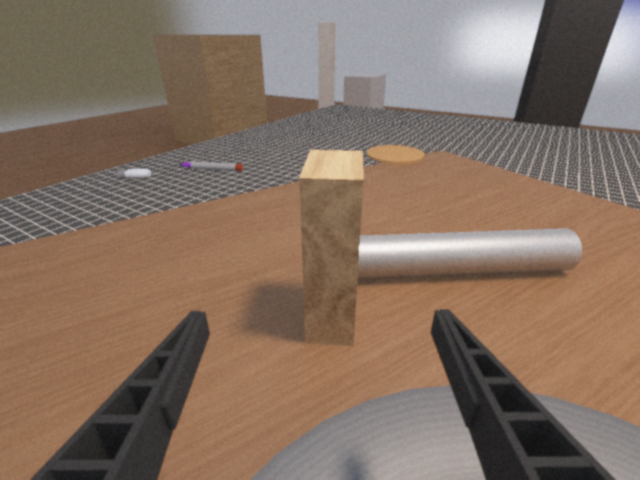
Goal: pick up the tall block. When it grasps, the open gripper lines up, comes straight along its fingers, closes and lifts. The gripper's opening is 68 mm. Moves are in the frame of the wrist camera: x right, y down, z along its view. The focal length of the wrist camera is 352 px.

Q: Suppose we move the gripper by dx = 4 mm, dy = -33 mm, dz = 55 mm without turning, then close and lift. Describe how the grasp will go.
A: The fingers miss it, and close on air.

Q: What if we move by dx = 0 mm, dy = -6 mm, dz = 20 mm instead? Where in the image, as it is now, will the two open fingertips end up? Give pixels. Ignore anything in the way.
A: [225, 293] and [414, 292]

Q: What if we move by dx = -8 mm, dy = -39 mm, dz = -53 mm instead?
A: [43, 147] and [489, 144]
